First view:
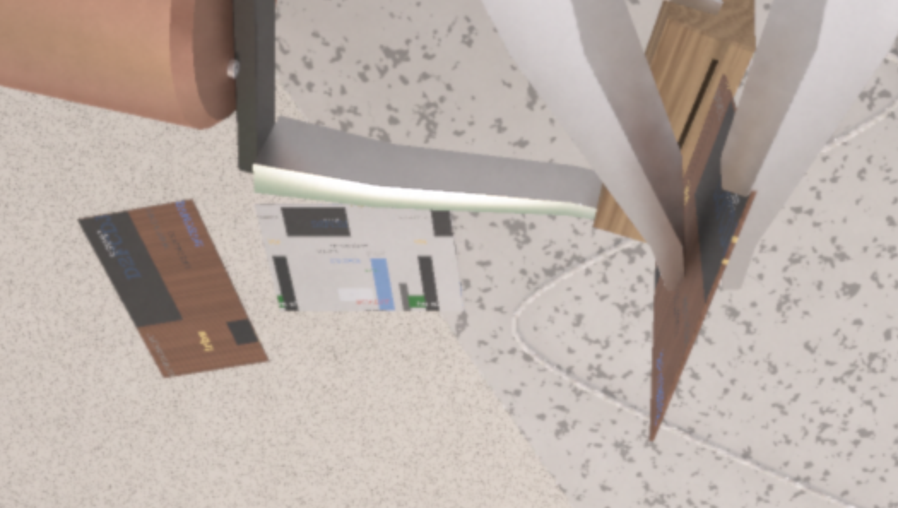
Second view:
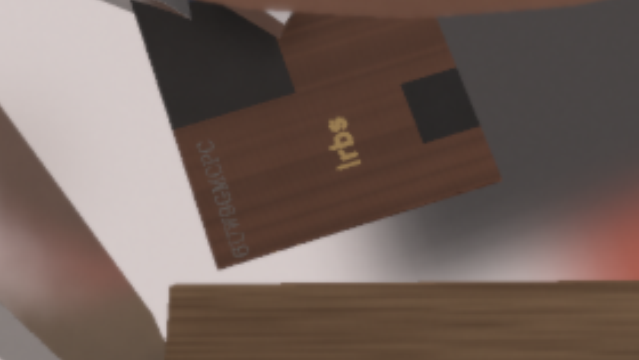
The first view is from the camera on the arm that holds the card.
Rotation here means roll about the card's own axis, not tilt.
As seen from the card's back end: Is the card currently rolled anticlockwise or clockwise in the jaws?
clockwise
